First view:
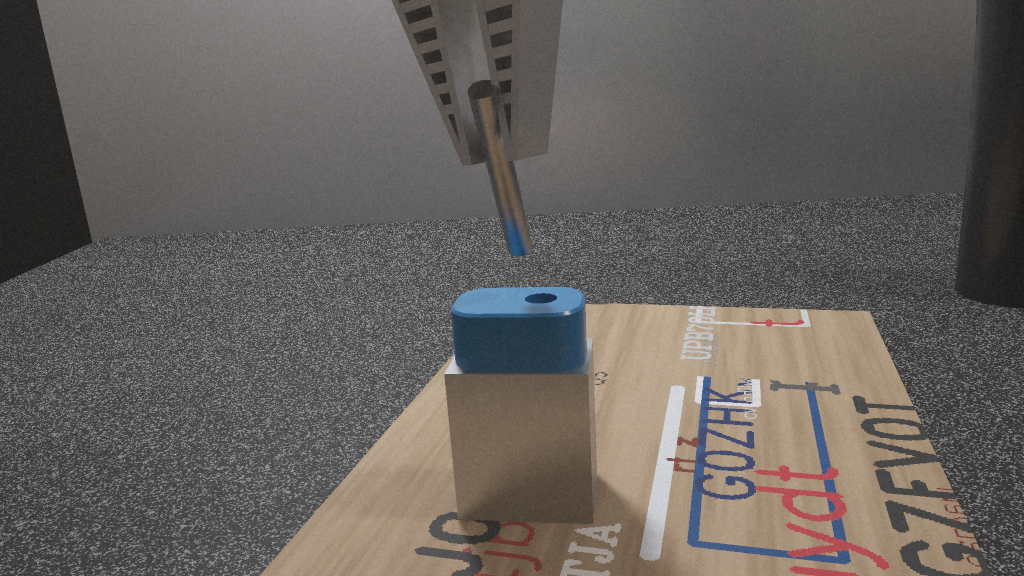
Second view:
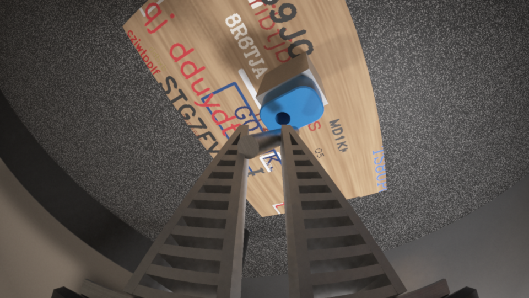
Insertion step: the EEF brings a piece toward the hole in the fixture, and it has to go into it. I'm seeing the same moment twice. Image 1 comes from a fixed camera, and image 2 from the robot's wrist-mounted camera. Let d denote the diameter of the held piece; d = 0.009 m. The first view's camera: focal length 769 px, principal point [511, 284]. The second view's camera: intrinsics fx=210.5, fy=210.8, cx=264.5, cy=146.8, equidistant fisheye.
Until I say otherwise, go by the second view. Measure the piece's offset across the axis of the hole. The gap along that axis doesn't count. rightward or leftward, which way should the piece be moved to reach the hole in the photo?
leftward

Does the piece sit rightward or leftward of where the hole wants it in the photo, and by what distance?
Rightward, 8.0 mm

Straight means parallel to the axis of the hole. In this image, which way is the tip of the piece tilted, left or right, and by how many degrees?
Right, 15 degrees

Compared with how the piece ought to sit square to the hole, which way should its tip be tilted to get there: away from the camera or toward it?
Toward it
